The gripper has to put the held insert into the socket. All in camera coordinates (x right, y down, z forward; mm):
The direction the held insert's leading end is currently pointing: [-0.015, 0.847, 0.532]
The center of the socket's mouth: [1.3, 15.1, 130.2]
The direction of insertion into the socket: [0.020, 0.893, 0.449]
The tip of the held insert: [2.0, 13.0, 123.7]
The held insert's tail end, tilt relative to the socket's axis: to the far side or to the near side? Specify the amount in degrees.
5° to the near side
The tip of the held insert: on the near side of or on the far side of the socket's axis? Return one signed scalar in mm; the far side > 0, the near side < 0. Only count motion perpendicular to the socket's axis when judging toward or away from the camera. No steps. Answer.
-5
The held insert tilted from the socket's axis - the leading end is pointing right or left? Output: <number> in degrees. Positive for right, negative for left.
-2
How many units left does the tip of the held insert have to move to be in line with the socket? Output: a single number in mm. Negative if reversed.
+1
